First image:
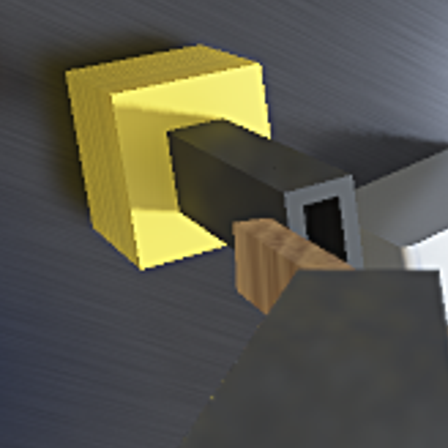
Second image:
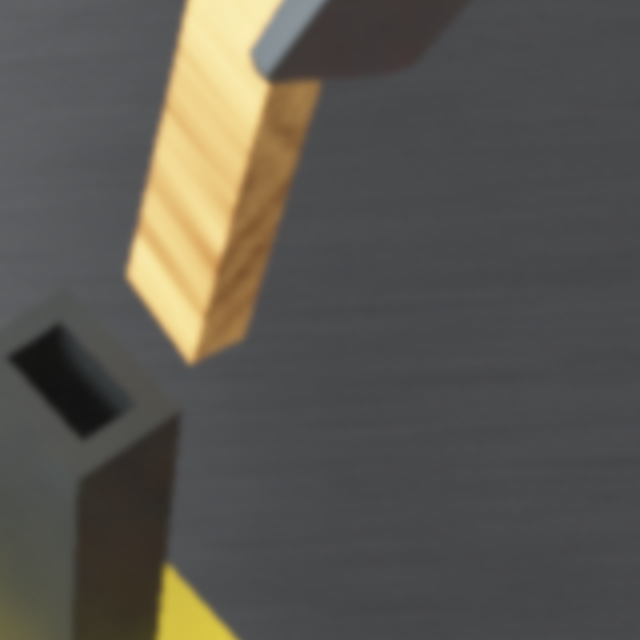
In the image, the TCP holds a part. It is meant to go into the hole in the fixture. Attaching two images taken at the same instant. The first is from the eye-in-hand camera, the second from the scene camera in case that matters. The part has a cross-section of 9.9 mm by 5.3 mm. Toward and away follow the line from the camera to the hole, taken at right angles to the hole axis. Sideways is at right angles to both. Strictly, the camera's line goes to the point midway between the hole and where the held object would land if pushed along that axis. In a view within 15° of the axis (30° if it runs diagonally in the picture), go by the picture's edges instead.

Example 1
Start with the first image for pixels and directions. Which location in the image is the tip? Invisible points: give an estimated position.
[252, 253]

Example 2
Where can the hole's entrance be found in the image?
[325, 234]

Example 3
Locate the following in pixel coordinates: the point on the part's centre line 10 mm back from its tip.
[275, 269]

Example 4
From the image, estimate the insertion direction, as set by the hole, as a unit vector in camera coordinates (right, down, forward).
[-0.52, -0.13, 0.84]

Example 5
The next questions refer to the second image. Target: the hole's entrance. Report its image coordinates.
[71, 380]

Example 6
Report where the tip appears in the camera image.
[184, 310]

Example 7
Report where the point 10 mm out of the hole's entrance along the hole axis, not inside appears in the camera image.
[73, 318]

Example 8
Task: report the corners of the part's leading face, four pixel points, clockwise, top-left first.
[136, 281], [177, 262], [233, 338], [192, 358]

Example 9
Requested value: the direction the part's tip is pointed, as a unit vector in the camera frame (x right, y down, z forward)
[0.01, 0.54, 0.84]

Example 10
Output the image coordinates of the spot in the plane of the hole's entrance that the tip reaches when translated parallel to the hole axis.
[184, 313]

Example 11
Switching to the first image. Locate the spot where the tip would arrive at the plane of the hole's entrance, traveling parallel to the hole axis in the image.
[250, 252]

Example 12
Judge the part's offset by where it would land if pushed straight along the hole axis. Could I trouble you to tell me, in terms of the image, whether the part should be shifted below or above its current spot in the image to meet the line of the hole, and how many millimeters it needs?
Above, 7.8 mm

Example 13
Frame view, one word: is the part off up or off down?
down

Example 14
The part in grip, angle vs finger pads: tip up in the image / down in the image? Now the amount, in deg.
3° down

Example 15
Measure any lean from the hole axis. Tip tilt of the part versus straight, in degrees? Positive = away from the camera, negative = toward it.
+5°

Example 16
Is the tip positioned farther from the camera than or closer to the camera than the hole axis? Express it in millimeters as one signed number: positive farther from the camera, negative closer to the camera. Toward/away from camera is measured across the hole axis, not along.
-8.9

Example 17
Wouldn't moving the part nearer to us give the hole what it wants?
No

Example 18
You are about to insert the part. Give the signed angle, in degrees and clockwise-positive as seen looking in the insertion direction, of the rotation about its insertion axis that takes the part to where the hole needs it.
-7°
